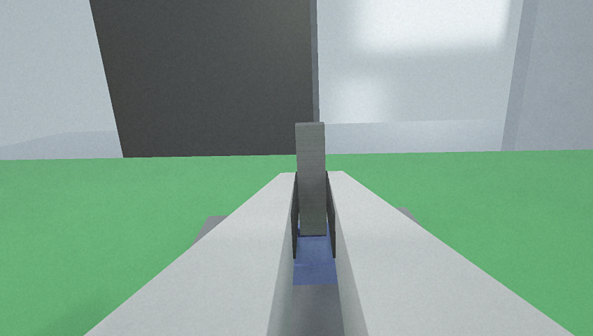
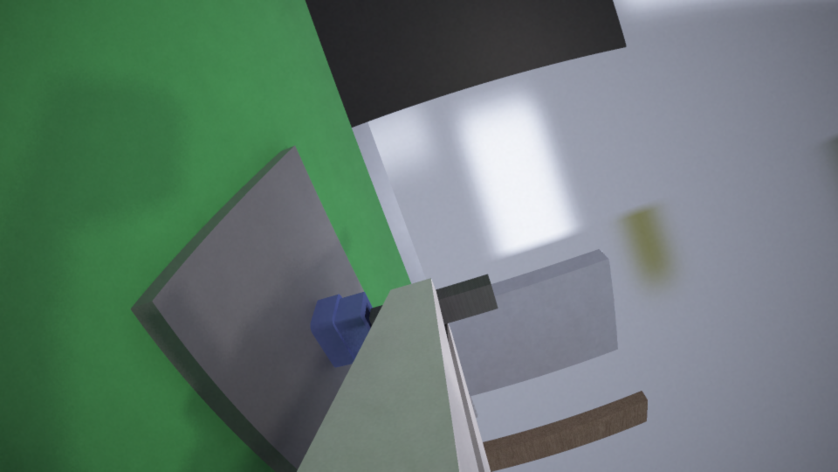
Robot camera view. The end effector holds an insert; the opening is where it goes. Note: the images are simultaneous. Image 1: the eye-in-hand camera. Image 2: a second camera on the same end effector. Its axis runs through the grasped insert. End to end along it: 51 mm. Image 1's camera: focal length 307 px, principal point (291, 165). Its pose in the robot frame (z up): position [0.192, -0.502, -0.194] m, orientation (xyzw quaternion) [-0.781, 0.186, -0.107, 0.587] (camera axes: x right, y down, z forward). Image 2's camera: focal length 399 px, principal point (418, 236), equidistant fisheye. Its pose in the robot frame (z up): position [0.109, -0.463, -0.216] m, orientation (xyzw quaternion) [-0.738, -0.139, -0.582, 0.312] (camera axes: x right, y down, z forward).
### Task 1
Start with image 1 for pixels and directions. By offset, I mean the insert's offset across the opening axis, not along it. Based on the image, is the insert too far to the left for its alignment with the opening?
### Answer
No
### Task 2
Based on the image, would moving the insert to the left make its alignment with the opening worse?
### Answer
No
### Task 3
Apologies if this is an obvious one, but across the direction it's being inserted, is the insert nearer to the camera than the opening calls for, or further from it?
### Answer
nearer
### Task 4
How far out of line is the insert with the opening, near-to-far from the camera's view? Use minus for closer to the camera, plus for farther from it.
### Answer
-1.2 mm
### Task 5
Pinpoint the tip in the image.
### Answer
(313, 230)
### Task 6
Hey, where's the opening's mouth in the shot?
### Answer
(311, 231)
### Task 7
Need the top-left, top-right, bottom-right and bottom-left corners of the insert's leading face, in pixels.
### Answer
(300, 226), (326, 226), (326, 234), (300, 235)
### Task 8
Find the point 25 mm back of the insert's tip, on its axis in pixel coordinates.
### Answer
(311, 181)
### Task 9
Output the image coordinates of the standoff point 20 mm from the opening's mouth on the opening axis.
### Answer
(309, 192)
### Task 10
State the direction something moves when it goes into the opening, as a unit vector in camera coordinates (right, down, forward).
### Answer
[0.05, 0.96, 0.29]
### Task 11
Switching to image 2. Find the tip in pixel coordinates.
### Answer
(375, 324)
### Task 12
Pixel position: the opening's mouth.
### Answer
(372, 321)
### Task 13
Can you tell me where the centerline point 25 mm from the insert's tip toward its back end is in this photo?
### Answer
(431, 309)
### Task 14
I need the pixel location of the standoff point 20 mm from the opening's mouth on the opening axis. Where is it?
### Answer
(416, 309)
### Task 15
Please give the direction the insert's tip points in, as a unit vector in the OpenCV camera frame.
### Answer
[-0.95, 0.30, 0.13]
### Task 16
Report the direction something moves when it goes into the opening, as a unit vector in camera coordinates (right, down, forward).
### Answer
[-0.95, 0.30, 0.13]
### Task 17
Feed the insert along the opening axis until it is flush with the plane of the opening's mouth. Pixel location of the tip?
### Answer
(373, 325)
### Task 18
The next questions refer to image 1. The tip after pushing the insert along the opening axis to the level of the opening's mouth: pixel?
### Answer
(313, 232)
